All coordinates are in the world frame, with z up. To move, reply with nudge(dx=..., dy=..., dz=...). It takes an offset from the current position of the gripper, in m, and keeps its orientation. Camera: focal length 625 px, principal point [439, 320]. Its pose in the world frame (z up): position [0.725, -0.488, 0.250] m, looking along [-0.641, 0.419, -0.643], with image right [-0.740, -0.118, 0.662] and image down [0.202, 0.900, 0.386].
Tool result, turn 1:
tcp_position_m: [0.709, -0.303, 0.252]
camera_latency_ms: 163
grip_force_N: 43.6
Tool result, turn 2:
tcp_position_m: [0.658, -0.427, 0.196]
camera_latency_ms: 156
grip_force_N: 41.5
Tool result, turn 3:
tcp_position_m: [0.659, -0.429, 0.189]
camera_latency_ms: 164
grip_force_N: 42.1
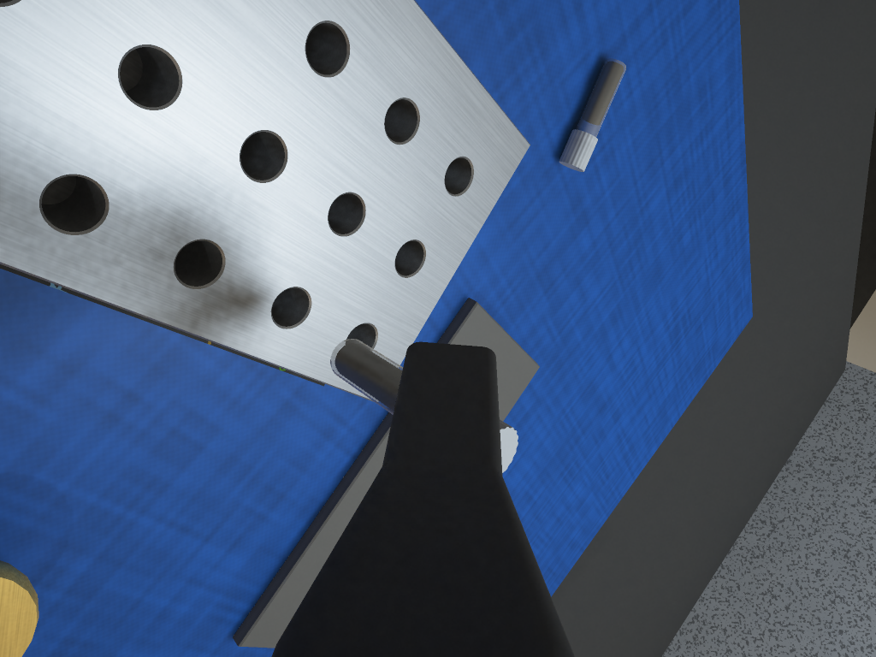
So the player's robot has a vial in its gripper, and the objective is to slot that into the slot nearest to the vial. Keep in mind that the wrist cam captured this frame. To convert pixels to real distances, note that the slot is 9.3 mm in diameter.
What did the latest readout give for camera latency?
164 ms
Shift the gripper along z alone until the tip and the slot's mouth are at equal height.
nudge(dx=0.000, dy=0.000, dz=-0.023)
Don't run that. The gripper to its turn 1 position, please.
nudge(dx=0.050, dy=0.126, dz=0.063)
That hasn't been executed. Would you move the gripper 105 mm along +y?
nudge(dx=0.000, dy=0.105, dz=0.000)
